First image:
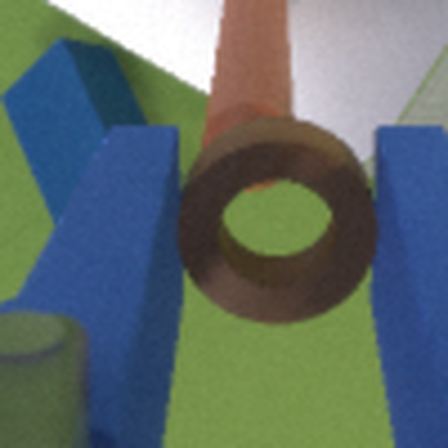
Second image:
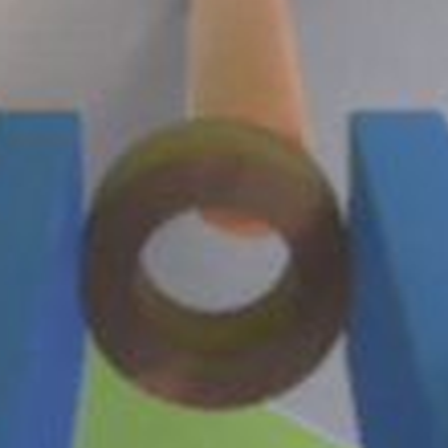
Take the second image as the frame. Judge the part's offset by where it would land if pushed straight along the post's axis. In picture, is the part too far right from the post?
No
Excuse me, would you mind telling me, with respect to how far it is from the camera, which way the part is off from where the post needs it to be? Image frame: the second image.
Too near the camera
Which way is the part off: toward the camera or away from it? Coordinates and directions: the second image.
Toward the camera, 1 mm.
